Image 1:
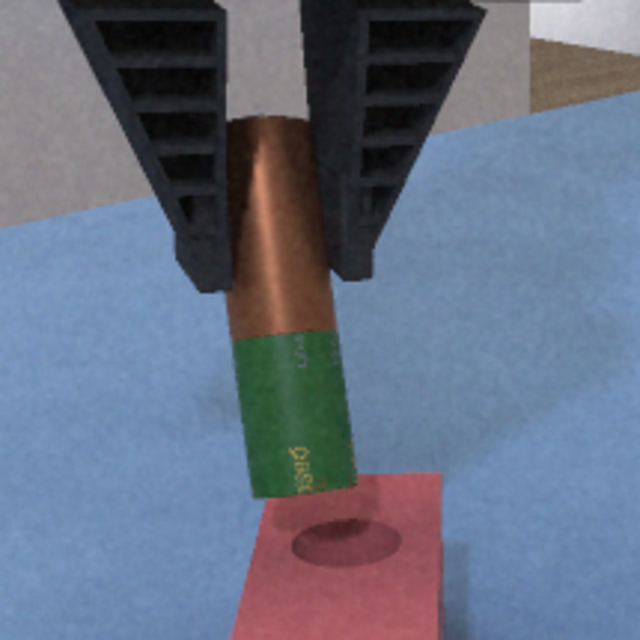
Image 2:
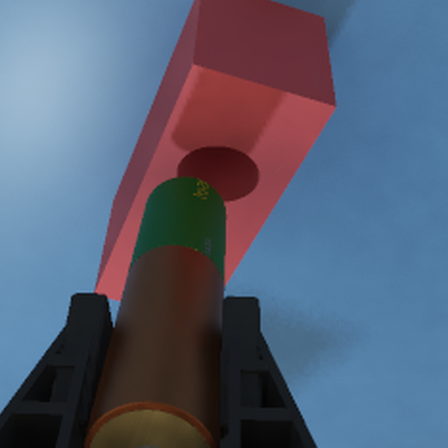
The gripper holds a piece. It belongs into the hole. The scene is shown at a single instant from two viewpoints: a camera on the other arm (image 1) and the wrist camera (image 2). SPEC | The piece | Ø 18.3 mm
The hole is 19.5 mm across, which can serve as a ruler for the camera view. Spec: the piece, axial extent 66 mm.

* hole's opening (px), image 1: (346, 542)
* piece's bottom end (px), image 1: (306, 492)
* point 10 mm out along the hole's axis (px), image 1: (344, 492)
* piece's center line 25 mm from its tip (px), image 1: (287, 352)
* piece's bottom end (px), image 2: (185, 213)
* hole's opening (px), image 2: (218, 175)
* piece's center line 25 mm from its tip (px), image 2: (175, 281)
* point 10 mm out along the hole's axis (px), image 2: (216, 209)
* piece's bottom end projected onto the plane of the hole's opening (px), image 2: (189, 174)
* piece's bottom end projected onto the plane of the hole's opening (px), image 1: (309, 549)

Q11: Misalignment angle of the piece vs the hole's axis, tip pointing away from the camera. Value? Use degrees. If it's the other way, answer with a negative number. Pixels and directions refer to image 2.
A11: 23

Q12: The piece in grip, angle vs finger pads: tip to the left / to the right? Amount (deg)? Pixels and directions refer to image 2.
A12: 0 degrees

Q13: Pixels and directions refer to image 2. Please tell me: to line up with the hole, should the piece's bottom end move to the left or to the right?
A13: right

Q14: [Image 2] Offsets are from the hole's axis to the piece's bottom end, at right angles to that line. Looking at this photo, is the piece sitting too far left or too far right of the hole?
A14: It's sitting too far left.
